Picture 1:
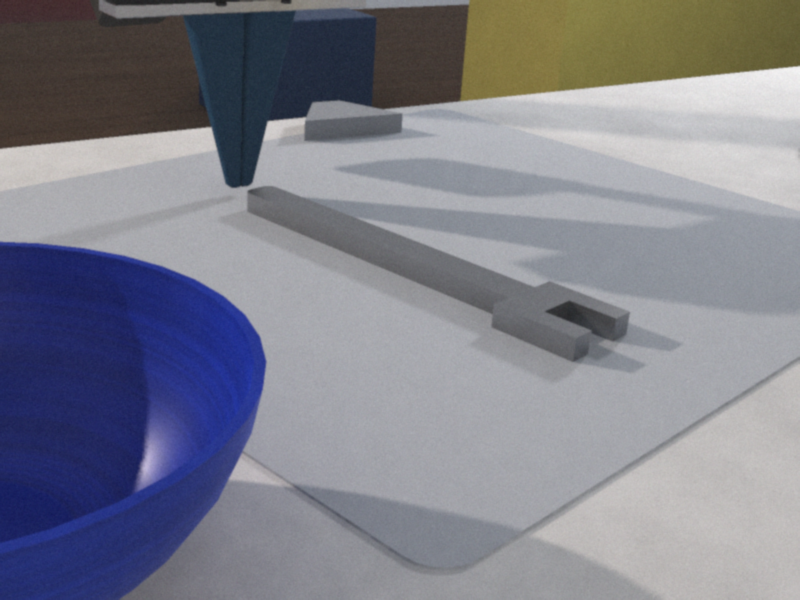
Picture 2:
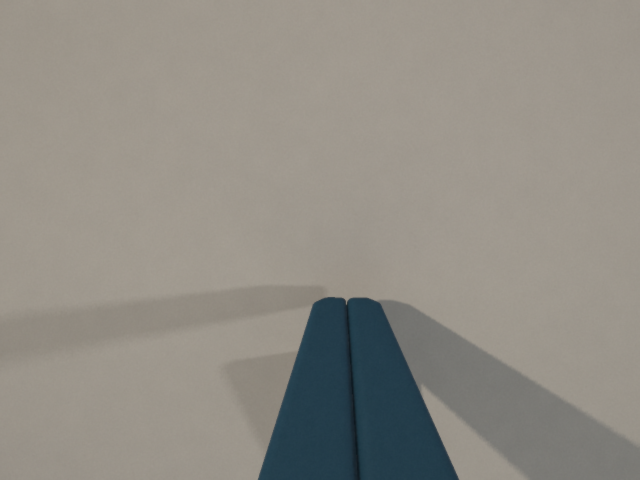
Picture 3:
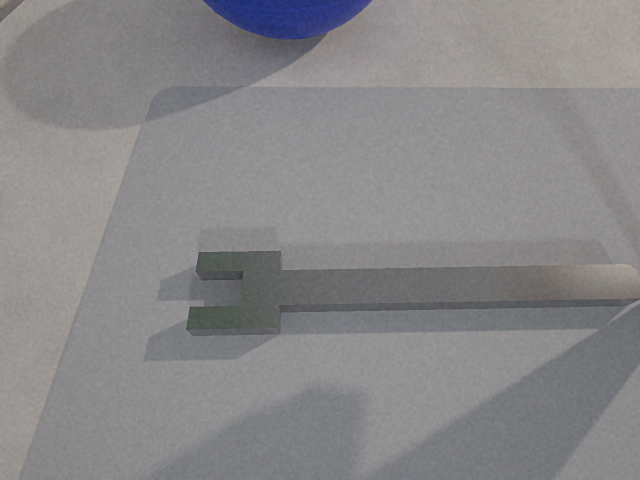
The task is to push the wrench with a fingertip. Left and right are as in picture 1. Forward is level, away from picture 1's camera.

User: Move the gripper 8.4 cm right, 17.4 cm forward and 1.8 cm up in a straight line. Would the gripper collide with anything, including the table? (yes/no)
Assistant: no
